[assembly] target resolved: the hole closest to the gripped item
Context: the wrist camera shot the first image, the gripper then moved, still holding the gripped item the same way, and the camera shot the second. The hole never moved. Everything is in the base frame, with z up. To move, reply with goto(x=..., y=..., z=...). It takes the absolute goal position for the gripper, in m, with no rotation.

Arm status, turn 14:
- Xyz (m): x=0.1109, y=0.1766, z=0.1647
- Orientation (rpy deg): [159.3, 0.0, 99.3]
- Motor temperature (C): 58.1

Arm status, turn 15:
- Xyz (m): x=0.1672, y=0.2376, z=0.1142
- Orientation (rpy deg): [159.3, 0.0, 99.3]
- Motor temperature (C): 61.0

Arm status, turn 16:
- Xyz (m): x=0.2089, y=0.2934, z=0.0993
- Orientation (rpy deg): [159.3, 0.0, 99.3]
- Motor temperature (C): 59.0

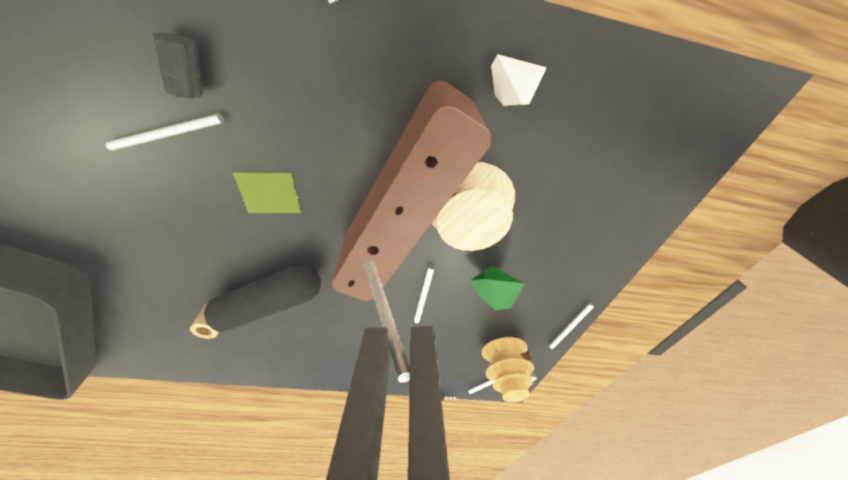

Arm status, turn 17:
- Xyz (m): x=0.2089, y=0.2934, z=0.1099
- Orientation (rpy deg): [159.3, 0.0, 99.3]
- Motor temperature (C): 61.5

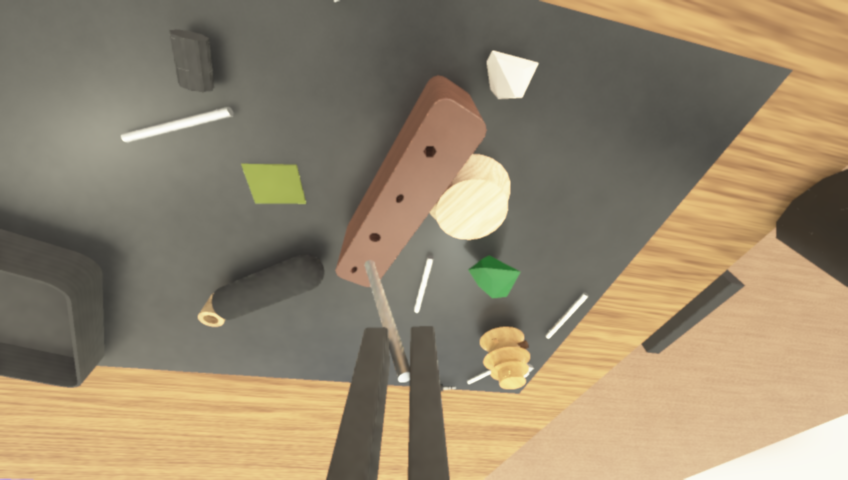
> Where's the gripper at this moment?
x=0.2089, y=0.2934, z=0.1099
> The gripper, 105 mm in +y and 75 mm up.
goto(x=0.2089, y=0.3984, z=0.1849)
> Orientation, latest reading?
[159.3, 0.0, 99.3]
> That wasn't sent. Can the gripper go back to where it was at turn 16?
goto(x=0.2089, y=0.2934, z=0.0993)
